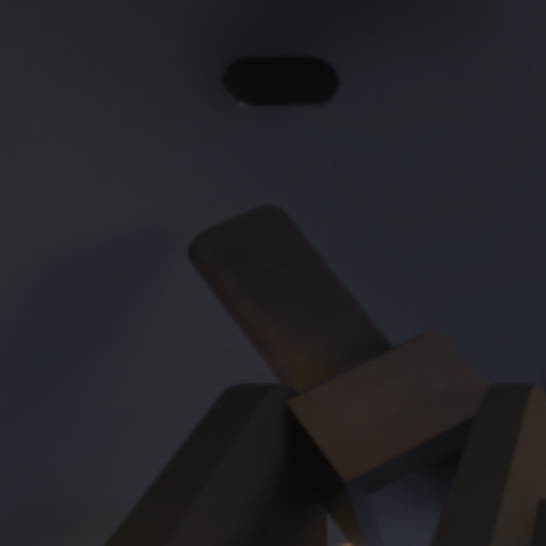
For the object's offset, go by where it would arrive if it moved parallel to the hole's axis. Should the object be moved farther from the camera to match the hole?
No
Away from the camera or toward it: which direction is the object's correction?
Toward the camera.
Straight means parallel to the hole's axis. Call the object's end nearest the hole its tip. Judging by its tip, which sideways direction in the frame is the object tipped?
Left
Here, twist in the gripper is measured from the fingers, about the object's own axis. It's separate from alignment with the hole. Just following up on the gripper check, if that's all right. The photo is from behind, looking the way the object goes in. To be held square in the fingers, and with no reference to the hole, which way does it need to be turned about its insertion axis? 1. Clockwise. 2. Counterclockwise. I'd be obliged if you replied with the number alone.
2
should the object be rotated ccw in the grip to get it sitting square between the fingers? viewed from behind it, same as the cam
yes
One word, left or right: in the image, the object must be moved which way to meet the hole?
right
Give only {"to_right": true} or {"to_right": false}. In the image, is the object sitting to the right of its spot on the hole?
{"to_right": false}
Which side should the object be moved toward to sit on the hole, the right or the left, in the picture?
right
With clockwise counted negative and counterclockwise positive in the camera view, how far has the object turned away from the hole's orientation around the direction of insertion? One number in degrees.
+5.3°
